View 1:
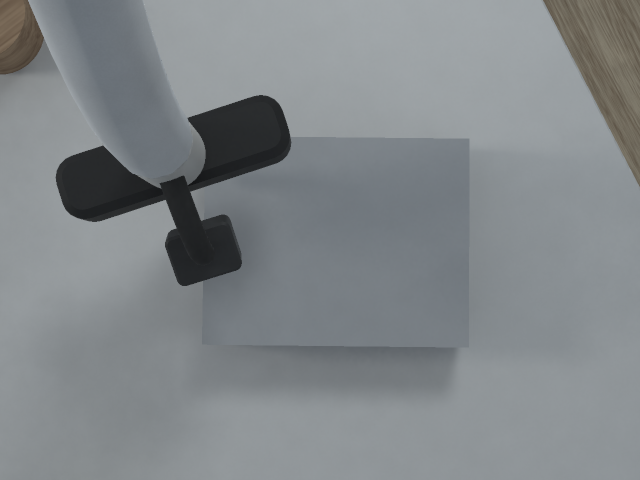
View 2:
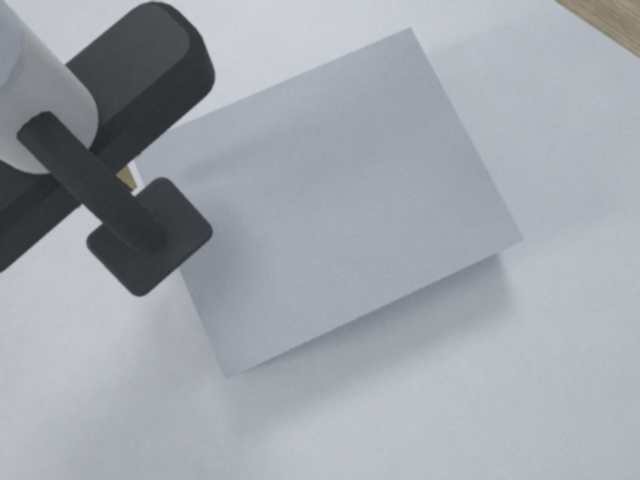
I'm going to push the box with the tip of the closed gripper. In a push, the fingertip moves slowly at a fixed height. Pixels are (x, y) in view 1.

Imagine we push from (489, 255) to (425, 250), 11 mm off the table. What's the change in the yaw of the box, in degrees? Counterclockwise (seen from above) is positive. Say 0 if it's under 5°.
0
